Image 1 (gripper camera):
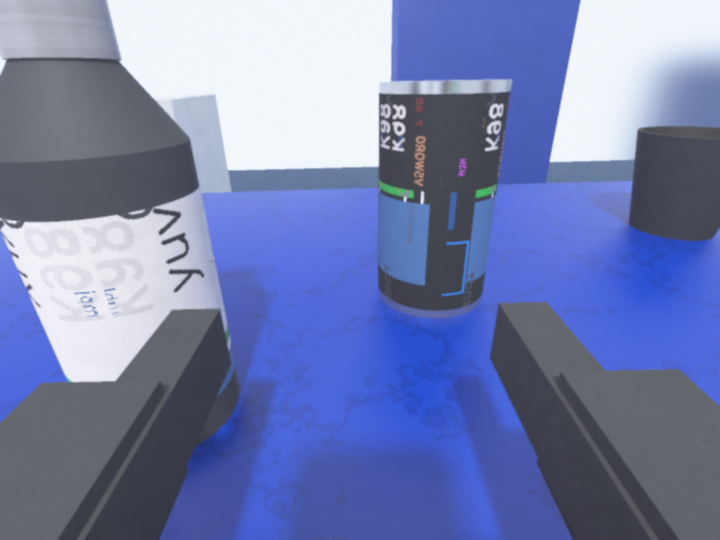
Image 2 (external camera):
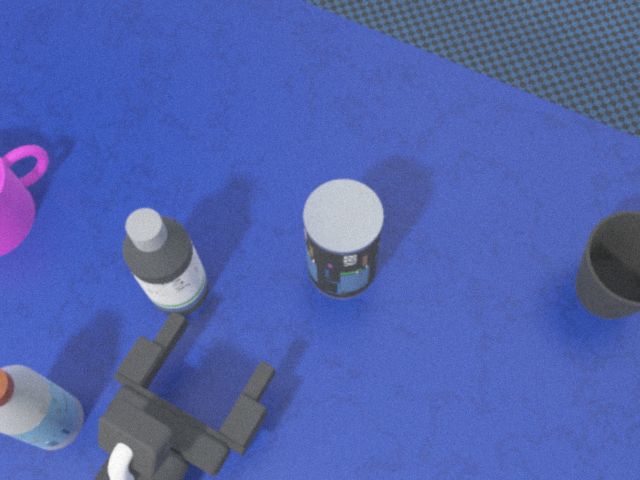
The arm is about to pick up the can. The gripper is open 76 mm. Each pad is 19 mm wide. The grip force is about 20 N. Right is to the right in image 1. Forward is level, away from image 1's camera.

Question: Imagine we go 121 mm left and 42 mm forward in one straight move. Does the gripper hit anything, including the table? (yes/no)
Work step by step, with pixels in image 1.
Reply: Path of the gripper's tip: [360, 332] to [46, 272]
Height above the table: 58 mm to 58 mm
After 22 mm, a finger hits the bottle at [132, 346].
Answer: yes
